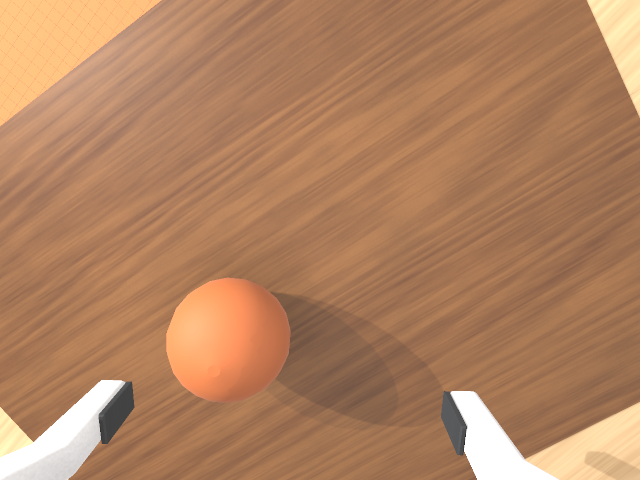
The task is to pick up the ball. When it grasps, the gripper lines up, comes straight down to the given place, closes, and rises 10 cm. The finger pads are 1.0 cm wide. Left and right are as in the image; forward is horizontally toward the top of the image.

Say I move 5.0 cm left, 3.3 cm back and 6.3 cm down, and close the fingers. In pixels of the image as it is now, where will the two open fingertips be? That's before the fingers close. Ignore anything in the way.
(101, 375) and (300, 381)

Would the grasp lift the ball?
No.

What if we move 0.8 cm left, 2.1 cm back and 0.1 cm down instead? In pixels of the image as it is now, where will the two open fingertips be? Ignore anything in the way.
(118, 448) and (413, 457)

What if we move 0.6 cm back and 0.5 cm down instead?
(143, 400) and (435, 409)

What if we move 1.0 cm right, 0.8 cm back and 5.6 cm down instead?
(214, 336) and (427, 342)
